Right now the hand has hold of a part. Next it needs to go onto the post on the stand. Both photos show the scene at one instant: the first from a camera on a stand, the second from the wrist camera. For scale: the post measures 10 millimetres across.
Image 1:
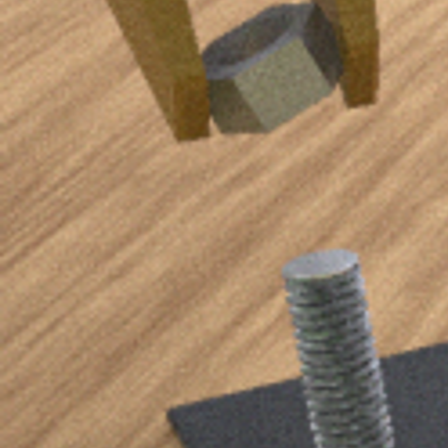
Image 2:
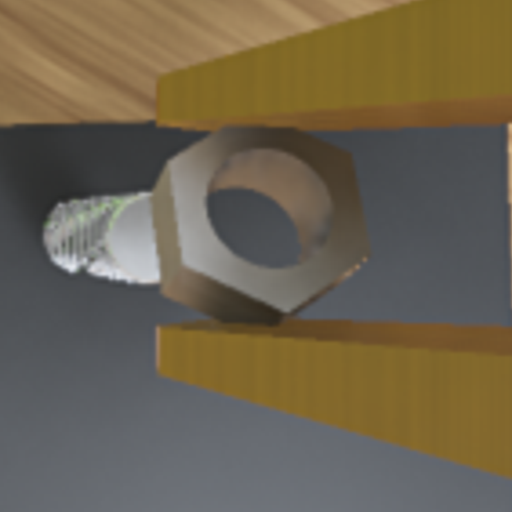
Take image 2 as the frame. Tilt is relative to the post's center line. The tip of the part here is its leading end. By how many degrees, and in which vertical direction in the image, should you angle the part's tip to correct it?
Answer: 21° up

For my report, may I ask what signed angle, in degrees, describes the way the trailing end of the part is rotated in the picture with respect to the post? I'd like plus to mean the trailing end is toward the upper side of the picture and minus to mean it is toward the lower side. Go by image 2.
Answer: +21°

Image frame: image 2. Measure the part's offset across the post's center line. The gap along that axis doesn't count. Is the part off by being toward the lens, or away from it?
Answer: Away from the lens, 2.4 mm.

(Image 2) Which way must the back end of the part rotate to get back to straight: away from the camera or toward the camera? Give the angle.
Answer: Away from the camera, 4°
